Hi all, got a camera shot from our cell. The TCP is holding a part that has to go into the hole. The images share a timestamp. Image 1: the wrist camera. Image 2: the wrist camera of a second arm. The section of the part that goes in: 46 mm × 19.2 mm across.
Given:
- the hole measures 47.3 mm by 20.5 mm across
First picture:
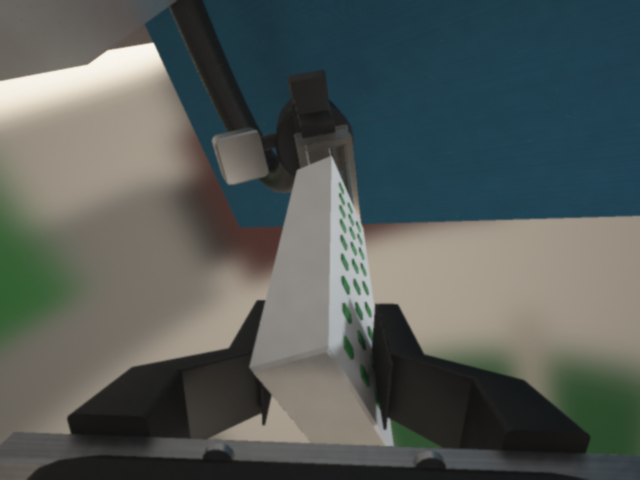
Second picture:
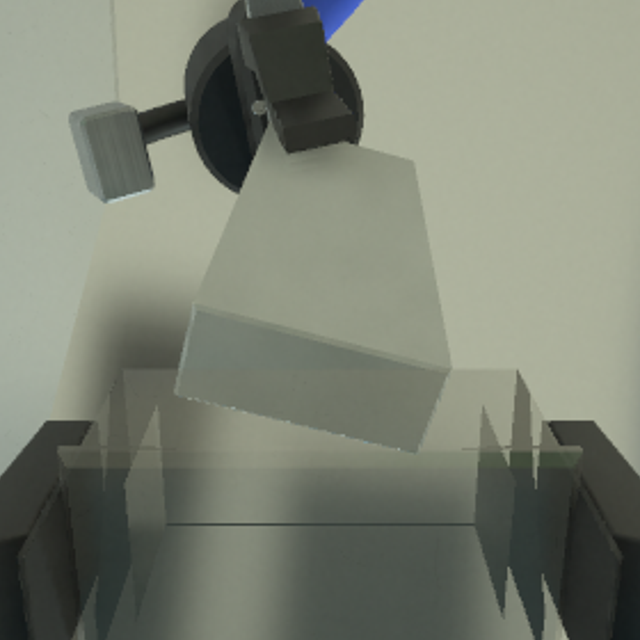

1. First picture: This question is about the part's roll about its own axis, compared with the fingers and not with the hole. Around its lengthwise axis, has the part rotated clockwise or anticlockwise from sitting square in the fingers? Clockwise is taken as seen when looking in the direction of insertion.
Anticlockwise

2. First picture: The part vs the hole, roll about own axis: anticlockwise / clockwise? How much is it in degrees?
Anticlockwise, 15°

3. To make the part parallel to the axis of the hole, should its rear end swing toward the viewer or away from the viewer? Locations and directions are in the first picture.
Toward

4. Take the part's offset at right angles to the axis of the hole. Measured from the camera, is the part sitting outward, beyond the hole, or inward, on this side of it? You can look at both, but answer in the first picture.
Inward

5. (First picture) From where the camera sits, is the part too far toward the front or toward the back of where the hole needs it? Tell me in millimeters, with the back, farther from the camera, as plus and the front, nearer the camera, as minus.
-2.1 mm
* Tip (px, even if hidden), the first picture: (331, 200)
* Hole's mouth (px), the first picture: (331, 189)
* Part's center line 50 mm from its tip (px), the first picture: (331, 252)
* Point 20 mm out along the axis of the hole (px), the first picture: (336, 201)
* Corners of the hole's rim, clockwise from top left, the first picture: (308, 153), (344, 146), (353, 221), (321, 227)
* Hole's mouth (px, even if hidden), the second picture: (319, 459)
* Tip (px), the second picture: (310, 384)
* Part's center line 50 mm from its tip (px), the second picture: (323, 265)
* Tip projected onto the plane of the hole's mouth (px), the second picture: (308, 446)
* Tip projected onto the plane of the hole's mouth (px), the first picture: (327, 186)

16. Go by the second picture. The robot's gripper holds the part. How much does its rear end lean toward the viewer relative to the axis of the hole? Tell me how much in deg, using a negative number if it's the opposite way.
7

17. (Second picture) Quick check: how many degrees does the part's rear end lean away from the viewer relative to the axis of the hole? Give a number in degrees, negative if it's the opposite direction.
-7
